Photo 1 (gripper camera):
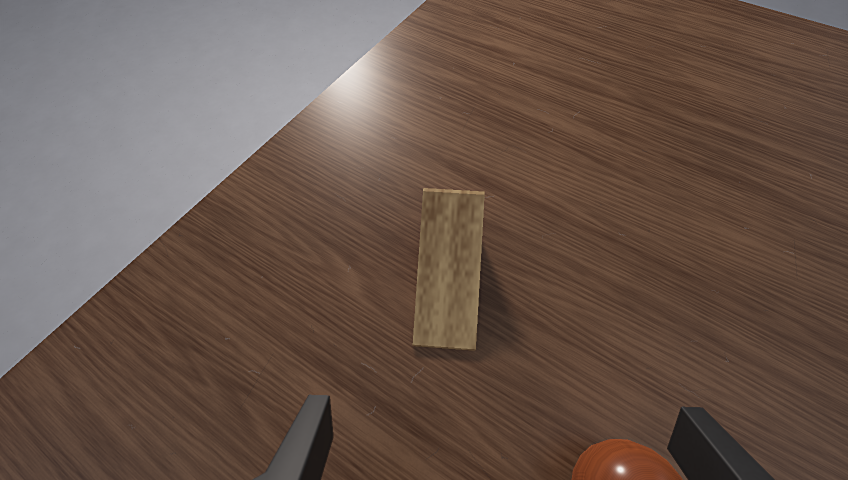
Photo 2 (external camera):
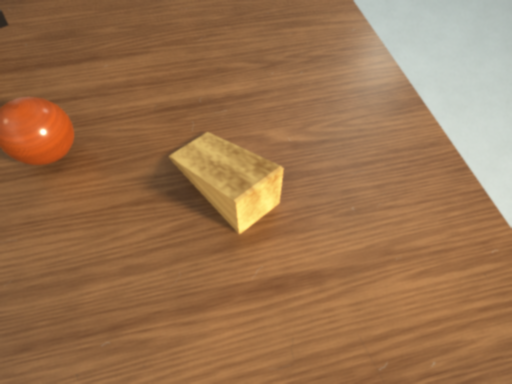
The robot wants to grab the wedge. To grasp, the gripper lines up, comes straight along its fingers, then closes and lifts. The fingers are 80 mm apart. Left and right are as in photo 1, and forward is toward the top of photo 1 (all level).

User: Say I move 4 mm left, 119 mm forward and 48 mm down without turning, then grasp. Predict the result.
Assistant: The fingers miss it, and close on air.

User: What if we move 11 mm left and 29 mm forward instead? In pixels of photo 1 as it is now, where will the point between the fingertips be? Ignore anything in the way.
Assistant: (451, 304)

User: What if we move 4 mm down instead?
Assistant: (498, 423)
